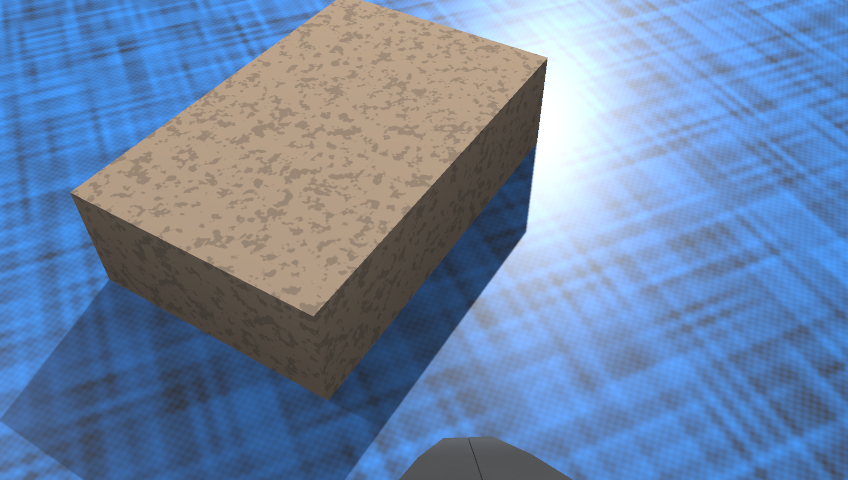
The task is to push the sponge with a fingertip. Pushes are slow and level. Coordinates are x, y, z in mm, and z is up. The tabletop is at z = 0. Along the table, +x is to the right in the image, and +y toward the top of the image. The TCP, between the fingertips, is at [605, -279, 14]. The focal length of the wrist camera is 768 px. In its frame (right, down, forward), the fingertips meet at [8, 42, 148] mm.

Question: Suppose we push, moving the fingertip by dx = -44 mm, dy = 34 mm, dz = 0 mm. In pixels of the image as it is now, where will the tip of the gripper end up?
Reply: [267, 318]

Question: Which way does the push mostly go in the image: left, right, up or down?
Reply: left

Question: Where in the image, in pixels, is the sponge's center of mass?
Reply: [337, 164]

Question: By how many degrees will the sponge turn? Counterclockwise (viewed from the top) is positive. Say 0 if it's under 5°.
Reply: -14

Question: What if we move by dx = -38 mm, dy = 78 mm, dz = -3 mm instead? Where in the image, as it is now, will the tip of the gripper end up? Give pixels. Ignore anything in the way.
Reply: [313, 195]
